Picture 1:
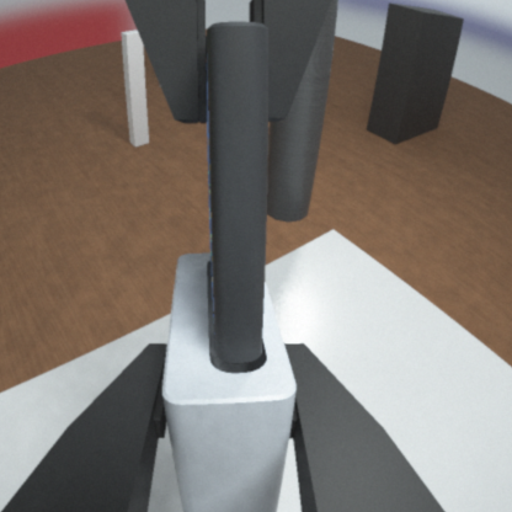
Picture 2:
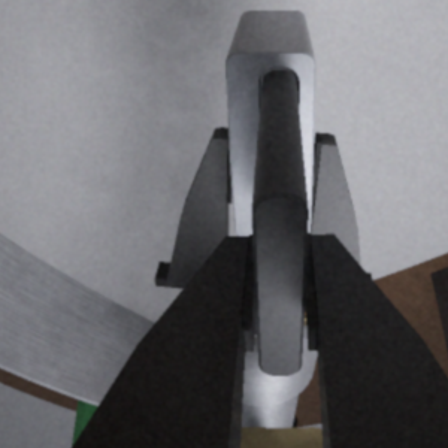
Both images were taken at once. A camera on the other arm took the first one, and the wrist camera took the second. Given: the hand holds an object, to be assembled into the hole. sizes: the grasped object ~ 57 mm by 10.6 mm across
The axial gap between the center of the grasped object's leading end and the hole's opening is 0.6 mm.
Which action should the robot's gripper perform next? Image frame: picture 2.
It's lined up and straight, so slide it straight in.
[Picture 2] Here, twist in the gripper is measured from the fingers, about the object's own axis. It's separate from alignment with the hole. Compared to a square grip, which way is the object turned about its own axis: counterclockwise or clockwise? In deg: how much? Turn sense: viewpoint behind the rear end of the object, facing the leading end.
clockwise, 1.4°
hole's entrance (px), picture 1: (231, 302)
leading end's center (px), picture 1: (231, 299)
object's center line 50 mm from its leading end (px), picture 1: (229, 115)
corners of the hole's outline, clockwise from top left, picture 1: (206, 257), (244, 256), (270, 371), (210, 374)
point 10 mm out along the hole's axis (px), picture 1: (230, 270)
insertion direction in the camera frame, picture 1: [0.02, 0.93, 0.37]
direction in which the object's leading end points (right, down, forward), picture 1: [0.02, 0.93, 0.36]
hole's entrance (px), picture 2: (279, 151)
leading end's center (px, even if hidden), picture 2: (279, 150)
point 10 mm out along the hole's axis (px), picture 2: (279, 166)
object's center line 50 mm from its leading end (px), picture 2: (280, 249)
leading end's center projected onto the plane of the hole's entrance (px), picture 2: (279, 149)
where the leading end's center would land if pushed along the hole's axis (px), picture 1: (231, 301)
